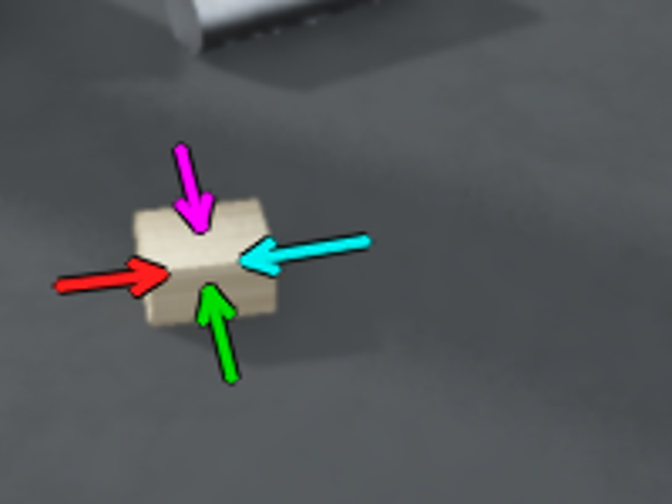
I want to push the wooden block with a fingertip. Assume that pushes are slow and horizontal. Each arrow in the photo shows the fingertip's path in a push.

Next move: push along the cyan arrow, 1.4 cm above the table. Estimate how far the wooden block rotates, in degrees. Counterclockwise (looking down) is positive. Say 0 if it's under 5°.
-22
